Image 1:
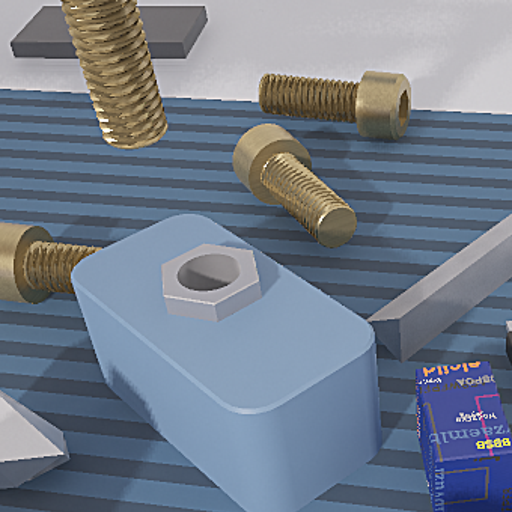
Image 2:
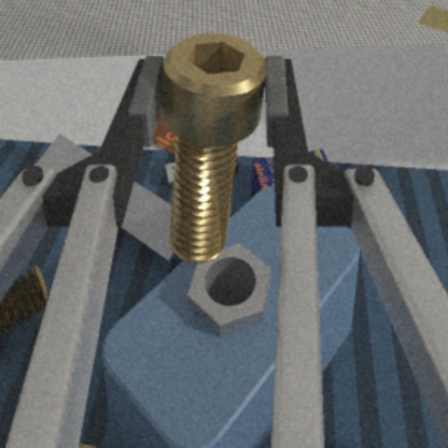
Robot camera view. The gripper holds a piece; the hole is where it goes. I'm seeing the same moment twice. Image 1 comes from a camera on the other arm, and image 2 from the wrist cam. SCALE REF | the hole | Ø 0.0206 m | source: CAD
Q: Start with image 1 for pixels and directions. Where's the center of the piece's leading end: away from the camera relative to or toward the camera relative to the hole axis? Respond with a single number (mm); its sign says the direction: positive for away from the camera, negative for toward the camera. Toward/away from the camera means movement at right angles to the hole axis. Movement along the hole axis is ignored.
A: 16.3

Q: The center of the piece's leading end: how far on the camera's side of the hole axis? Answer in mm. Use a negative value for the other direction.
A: -16.3

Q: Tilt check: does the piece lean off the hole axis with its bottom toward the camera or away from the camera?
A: away
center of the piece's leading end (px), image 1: (136, 132)
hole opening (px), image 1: (209, 272)
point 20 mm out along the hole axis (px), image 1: (197, 218)
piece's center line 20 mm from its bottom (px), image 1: (118, 70)
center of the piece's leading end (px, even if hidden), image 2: (197, 239)
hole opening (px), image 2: (230, 280)
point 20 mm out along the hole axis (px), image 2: (230, 243)
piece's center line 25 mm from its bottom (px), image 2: (203, 182)
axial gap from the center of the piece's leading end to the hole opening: 42.6 mm
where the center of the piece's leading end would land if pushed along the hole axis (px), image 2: (199, 325)
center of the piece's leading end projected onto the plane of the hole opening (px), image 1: (165, 251)

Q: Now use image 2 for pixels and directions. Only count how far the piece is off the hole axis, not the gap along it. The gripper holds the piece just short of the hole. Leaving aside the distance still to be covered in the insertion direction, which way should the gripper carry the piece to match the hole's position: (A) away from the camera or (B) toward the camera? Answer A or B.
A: A

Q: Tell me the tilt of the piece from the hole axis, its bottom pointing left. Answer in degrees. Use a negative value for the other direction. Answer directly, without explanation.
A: 5.3

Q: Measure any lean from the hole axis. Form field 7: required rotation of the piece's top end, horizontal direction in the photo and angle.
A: Left, 5.3°
